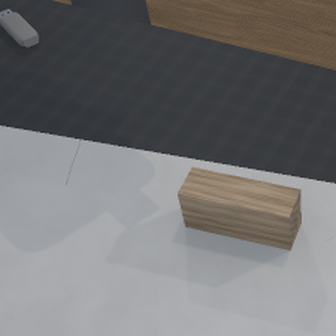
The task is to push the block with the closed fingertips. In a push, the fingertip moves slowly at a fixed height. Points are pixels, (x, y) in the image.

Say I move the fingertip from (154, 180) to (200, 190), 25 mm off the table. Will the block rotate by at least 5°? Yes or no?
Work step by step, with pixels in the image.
In the image, it goes mostly right.
The center of mass is at (241, 208). Projected to the push's height, it's at (240, 199).
The push's line passes through the center of mass.
Pushing right, through the center of mass, slides it with almost no turn.
Answer: No
